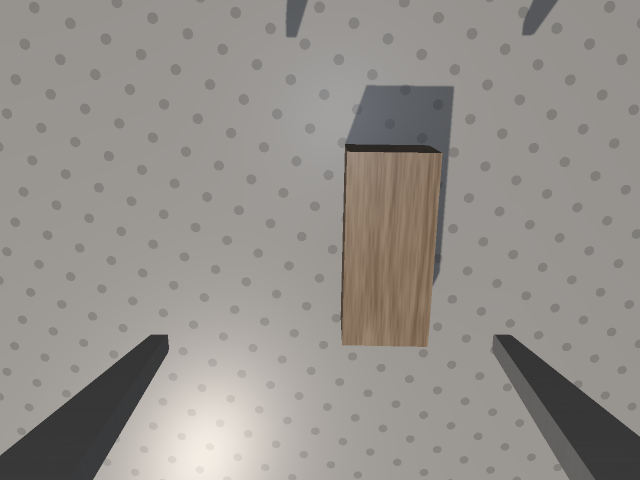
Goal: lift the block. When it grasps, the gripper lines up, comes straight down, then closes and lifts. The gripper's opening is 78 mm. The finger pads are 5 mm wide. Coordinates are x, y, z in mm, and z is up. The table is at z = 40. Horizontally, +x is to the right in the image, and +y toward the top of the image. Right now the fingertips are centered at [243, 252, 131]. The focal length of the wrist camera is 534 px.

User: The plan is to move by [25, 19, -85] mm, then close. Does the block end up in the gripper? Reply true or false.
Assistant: true
